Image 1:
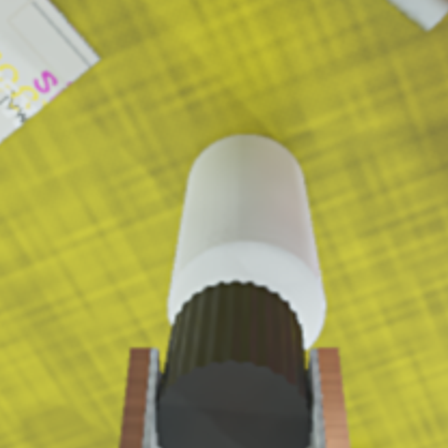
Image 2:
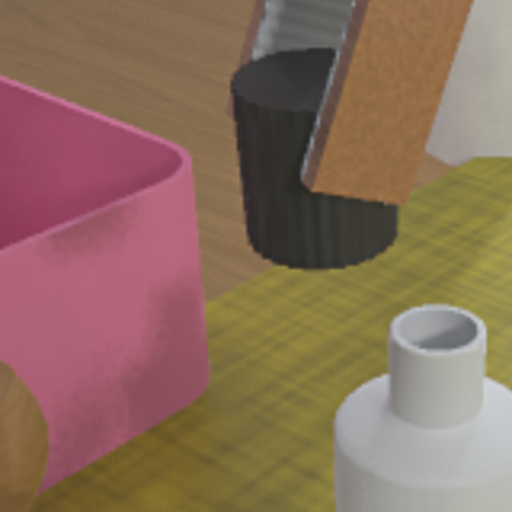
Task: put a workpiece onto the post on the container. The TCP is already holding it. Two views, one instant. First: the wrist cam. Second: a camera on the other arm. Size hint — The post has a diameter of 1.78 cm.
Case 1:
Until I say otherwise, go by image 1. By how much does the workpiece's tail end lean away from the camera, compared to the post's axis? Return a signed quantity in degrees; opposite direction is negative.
-3

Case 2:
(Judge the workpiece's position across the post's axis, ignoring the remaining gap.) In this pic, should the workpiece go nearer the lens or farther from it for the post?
Farther

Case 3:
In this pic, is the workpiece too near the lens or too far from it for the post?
Too near
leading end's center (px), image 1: [237, 339]
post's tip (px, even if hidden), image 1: [246, 361]
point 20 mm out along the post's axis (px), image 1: [247, 420]
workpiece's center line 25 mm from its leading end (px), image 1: [233, 424]
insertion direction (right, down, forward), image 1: [0.01, -0.41, 0.91]
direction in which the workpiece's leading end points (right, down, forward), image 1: [0.03, -0.37, 0.93]
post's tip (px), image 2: [438, 329]
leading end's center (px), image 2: [323, 231]
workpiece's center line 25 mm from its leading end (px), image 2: [313, 85]
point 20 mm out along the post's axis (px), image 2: [441, 231]
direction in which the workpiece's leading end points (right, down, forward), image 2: [-0.01, 0.82, 0.57]
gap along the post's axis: 26.0 mm
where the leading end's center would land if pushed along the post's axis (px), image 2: [326, 366]
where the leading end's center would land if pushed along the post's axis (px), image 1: [238, 269]
